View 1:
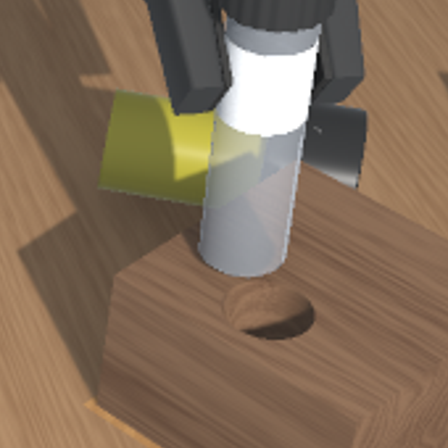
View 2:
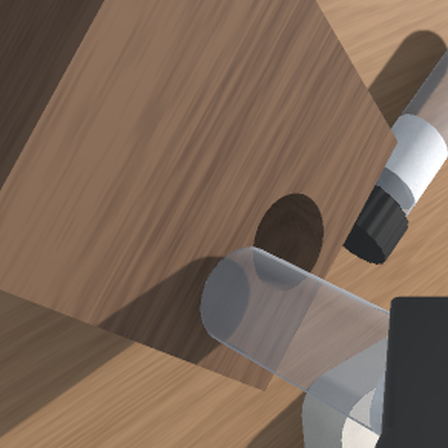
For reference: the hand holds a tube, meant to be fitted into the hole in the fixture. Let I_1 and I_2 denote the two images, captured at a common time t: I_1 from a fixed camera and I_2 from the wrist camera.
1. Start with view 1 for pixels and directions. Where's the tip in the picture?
[242, 253]
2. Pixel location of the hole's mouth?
[268, 310]
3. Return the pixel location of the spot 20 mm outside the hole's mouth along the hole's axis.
[282, 236]
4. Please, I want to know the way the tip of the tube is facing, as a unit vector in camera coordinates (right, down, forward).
[0.05, 0.76, 0.65]
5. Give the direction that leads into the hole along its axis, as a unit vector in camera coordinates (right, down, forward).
[0.01, 0.76, 0.65]
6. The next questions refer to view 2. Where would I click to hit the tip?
[238, 294]
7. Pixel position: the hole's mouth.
[290, 243]
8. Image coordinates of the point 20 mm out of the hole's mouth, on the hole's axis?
[367, 277]
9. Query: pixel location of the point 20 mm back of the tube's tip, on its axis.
[319, 338]
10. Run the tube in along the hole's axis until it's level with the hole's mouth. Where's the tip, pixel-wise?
[229, 289]
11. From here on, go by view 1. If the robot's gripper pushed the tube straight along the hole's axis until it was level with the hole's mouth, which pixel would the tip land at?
[240, 262]
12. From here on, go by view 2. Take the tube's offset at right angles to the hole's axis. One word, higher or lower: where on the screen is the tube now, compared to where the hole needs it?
lower
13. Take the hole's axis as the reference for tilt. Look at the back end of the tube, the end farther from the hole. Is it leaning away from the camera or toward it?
Away
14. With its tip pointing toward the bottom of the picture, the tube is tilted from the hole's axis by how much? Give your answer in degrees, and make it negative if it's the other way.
-1.4
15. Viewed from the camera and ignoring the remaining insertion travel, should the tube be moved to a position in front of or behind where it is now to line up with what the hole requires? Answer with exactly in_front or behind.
behind
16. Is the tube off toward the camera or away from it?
toward
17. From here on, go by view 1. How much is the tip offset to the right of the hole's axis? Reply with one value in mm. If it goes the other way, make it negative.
-7.6
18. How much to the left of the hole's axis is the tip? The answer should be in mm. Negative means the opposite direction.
+7.6
